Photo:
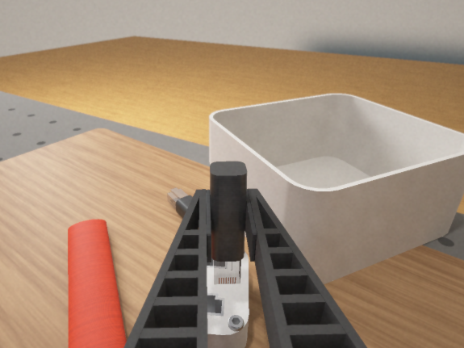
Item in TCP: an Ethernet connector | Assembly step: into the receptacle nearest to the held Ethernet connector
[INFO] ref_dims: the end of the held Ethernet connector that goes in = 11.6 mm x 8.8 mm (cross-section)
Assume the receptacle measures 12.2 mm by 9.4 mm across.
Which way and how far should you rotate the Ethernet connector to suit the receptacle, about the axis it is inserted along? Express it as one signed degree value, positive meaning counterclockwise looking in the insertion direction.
-7°
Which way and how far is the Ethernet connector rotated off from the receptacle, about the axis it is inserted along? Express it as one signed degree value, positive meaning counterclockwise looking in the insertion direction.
+7°
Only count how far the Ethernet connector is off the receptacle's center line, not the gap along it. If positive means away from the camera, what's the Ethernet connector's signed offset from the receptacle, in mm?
+4 mm
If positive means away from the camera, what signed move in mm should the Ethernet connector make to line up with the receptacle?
-4 mm
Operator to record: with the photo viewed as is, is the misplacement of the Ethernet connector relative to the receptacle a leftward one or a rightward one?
Rightward
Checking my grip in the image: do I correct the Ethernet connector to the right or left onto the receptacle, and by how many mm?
Left, 8 mm
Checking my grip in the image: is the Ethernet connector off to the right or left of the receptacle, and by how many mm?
Right, 8 mm
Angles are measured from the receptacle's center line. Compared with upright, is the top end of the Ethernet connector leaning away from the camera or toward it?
away
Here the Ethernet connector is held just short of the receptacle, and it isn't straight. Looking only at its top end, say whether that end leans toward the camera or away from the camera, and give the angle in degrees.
Away from the camera, 3°
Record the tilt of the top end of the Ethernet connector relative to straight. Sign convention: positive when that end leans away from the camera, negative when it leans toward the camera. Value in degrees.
3°
